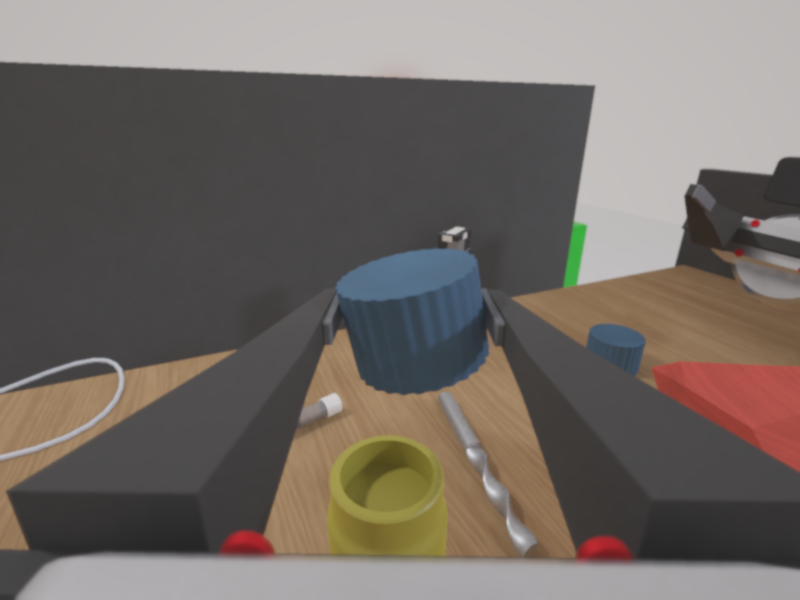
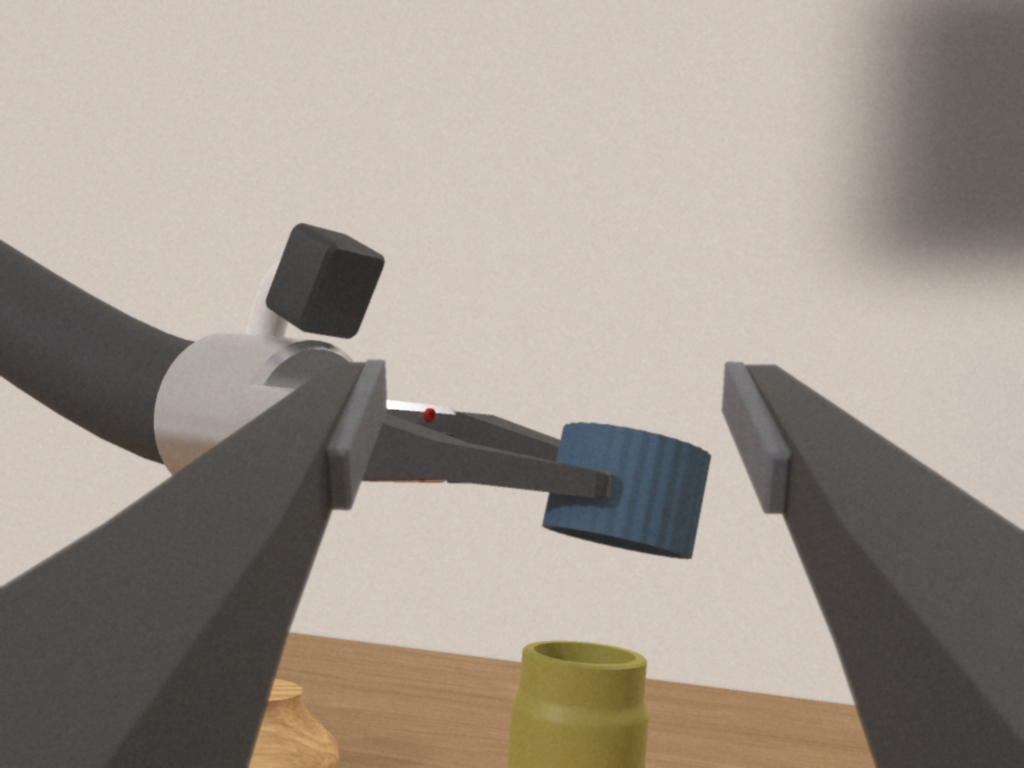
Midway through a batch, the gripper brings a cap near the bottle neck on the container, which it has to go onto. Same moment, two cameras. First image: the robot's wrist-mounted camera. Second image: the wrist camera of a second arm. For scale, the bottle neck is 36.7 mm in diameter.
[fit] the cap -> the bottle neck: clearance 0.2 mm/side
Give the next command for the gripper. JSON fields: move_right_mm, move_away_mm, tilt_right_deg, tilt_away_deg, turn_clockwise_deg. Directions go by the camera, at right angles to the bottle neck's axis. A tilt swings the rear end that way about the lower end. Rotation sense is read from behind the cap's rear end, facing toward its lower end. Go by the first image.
{"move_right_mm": -11.3, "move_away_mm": -15.0, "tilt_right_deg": 12, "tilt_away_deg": -1, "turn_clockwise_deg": 0}
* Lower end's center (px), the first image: (422, 355)
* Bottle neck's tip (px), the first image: (386, 472)
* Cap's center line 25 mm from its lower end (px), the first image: (407, 283)
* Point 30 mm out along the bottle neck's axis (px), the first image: (385, 394)
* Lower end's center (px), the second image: (616, 542)
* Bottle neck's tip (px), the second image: (584, 652)
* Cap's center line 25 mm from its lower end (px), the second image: (634, 455)
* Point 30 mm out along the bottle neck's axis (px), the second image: (592, 550)
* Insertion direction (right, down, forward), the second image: [-0.08, 1.00, -0.03]
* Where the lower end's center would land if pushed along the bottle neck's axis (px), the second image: (606, 667)
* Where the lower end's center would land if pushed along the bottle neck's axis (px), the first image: (420, 440)

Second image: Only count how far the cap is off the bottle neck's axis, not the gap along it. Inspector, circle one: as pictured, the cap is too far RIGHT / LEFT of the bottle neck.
Right

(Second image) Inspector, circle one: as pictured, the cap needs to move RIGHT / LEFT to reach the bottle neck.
Left

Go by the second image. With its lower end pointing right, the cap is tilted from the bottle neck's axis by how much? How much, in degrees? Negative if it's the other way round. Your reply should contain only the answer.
-7
